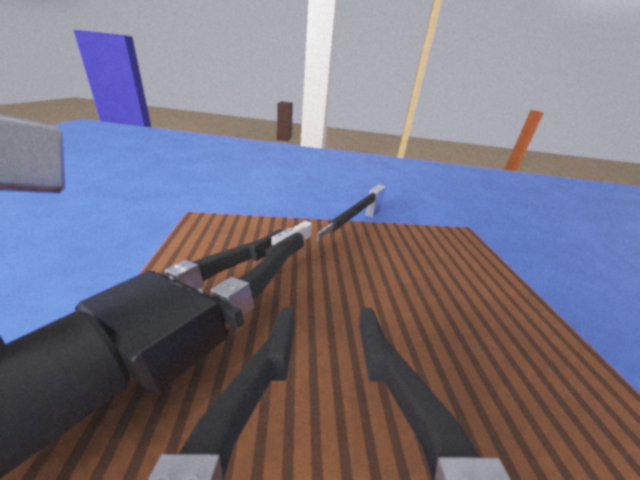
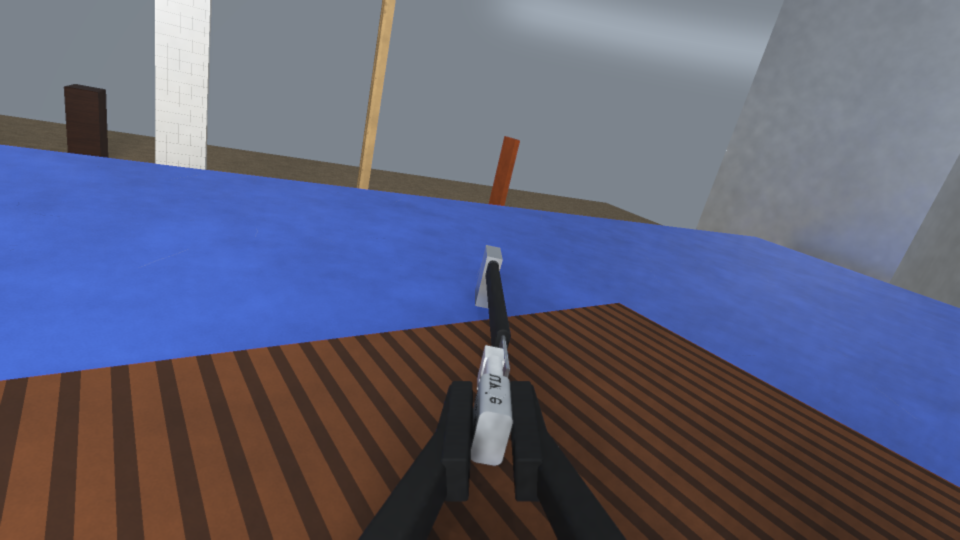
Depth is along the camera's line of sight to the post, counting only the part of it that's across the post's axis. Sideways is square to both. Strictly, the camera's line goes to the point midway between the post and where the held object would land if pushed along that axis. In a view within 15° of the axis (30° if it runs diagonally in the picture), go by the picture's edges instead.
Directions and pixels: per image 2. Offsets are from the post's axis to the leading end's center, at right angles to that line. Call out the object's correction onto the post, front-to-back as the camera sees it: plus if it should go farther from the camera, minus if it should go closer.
+11.0 mm
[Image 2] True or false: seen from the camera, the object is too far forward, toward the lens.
True
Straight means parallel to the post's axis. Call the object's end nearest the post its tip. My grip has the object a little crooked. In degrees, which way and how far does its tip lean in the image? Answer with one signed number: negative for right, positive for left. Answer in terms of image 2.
-2°
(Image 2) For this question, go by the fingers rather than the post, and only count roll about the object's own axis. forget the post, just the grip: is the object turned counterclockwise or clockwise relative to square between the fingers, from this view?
clockwise
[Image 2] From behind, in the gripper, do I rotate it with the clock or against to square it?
against
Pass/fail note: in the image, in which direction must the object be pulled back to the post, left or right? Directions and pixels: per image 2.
Right
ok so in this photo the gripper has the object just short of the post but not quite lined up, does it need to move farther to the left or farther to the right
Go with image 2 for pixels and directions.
farther to the right
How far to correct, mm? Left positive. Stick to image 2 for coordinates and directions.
-5.6 mm
